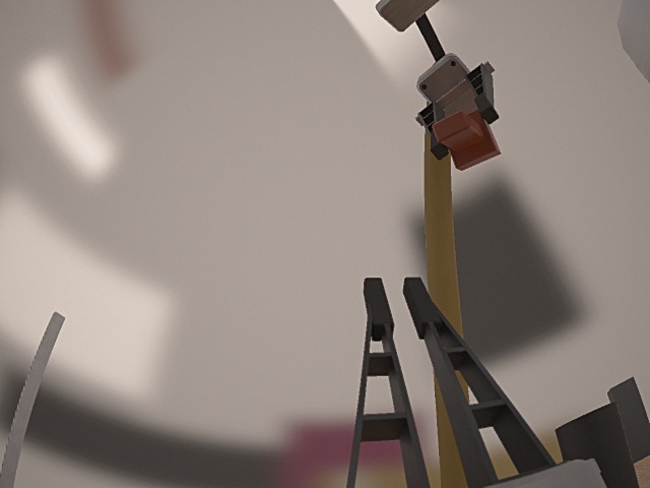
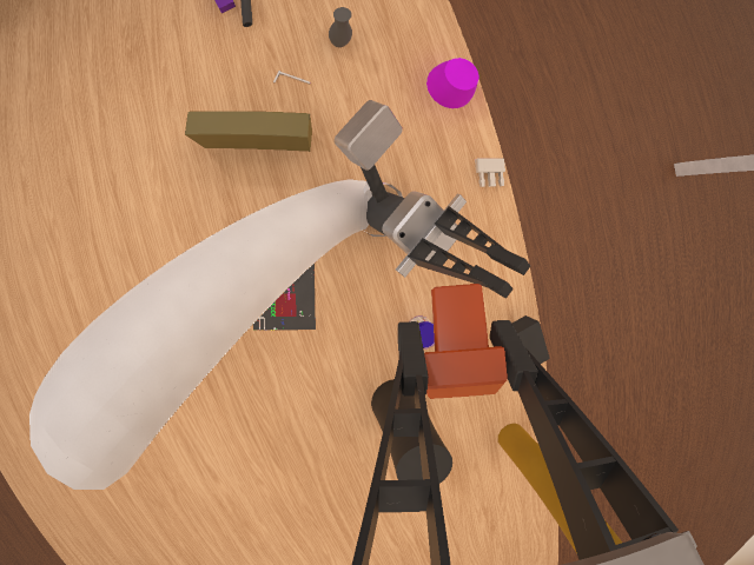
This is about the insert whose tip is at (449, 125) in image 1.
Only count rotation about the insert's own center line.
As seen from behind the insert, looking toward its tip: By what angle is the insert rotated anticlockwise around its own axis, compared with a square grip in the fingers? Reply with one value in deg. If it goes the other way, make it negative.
10.3
